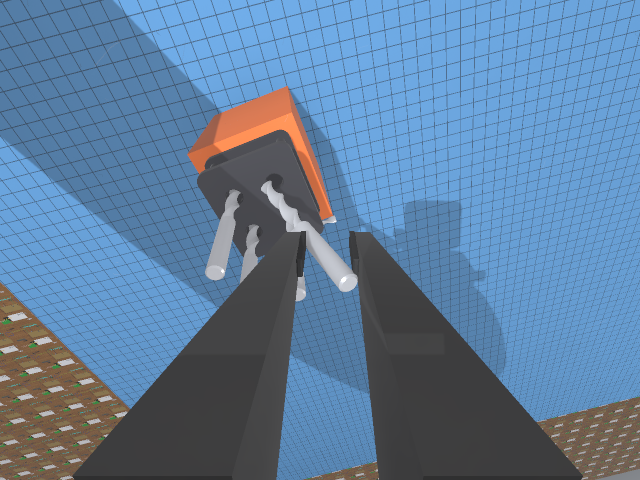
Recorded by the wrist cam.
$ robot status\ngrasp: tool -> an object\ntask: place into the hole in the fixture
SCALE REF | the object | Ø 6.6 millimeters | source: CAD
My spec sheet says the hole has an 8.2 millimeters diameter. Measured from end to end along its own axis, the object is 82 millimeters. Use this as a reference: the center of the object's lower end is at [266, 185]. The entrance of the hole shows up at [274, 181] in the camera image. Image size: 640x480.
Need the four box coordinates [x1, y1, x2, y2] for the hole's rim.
[266, 174, 282, 189]
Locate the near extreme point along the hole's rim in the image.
[275, 174]
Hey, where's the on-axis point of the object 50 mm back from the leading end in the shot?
[307, 234]
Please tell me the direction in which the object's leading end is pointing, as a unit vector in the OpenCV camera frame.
[-0.45, -0.47, 0.76]
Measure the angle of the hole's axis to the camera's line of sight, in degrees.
23.2°
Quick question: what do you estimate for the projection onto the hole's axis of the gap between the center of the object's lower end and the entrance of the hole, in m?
0.004 m
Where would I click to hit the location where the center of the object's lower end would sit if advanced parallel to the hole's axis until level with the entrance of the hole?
[266, 182]
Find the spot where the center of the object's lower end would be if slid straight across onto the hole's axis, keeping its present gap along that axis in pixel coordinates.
[274, 185]
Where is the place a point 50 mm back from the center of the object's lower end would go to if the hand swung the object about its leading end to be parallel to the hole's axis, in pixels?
[262, 242]
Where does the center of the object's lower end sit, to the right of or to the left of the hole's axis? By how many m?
Left, 0.004 m
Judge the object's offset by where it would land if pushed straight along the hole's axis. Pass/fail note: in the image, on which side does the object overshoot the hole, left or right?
Left
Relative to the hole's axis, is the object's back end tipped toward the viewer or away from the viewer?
Toward
